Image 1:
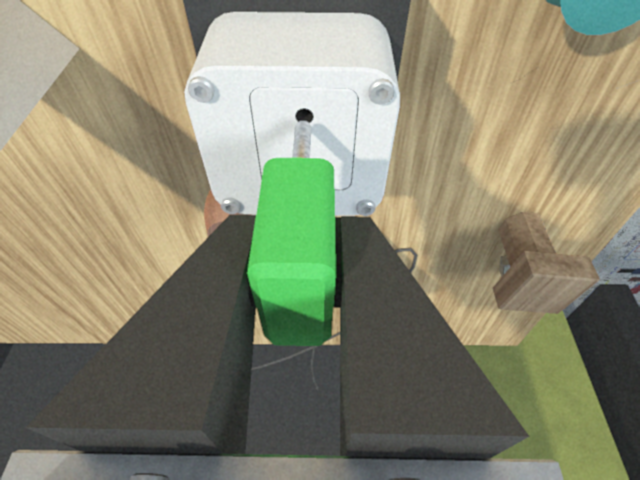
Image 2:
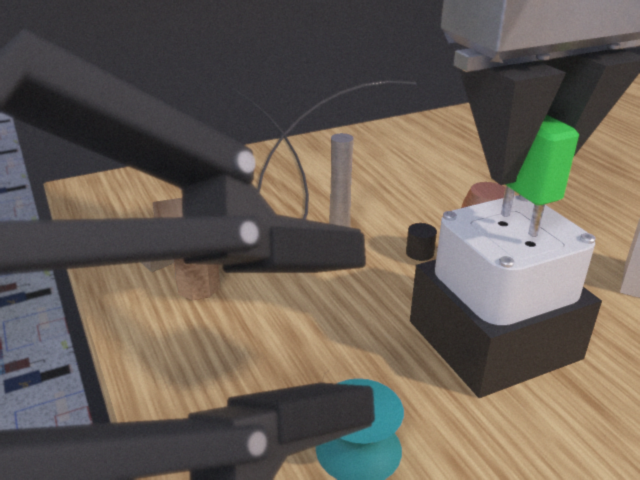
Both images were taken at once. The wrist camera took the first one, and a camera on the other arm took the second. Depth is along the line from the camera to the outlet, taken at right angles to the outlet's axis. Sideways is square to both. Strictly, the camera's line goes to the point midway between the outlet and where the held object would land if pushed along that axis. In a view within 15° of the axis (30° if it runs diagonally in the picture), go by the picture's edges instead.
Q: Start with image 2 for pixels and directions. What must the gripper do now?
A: It's lined up and straight, so push it straight in.
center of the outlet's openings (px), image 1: (305, 145)
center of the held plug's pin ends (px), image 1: (304, 155)
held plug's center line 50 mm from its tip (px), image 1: (294, 314)
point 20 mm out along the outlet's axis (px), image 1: (302, 194)
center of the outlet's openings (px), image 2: (516, 233)
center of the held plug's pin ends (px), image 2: (518, 224)
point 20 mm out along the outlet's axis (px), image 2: (524, 195)
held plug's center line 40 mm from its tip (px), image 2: (535, 143)
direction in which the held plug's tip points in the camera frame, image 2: [-0.01, 0.84, 0.54]
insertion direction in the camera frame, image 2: [-0.01, 0.84, 0.54]
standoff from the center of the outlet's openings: 4.8 mm
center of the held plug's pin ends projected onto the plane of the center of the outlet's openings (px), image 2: (516, 233)
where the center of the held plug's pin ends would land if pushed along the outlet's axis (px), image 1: (304, 144)
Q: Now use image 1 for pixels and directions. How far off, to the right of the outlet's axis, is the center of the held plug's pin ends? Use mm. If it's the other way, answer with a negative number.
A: -0.1
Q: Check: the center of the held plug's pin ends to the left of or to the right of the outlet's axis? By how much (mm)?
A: left, 0.1 mm
